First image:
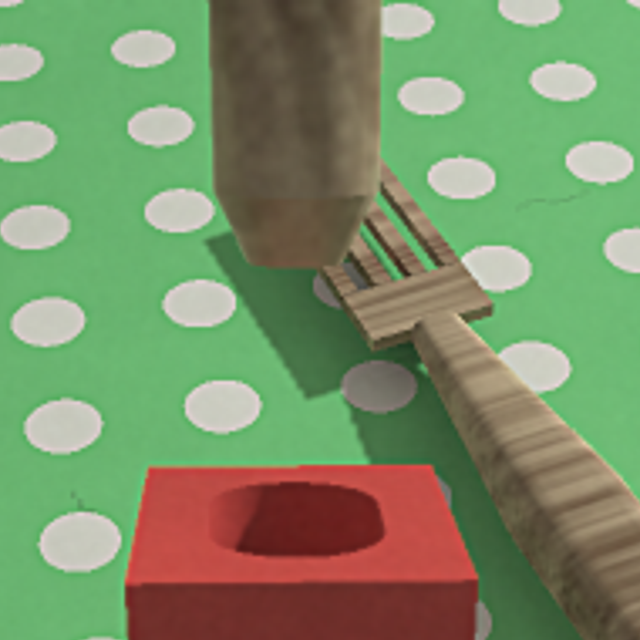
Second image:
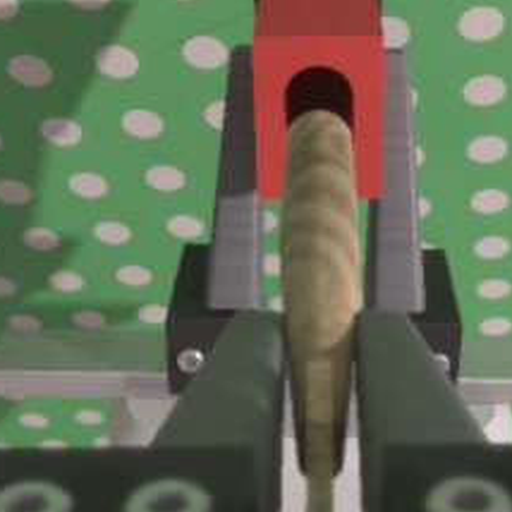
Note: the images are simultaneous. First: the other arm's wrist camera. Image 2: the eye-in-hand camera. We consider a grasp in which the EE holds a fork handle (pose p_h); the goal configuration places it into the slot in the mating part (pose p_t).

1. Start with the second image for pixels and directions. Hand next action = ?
It's lined up and straight, so push it straight in.
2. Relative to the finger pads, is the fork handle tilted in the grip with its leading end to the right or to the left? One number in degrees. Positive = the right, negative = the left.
0
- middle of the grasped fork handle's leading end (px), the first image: (294,256)
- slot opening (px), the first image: (295,517)
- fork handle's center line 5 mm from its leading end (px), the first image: (294,165)
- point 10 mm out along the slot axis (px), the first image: (294,357)
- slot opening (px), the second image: (319,120)
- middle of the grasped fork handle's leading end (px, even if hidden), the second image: (319,154)
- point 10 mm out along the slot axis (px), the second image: (319,141)
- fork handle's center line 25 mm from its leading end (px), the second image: (319,221)
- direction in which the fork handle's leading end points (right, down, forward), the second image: [-0.01, -0.48, 0.87]
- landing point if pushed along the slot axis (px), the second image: (319,120)
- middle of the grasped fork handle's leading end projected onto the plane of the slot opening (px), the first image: (295,517)
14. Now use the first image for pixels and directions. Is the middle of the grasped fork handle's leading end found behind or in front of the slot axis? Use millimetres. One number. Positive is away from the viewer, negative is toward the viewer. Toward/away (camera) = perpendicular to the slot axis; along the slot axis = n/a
0
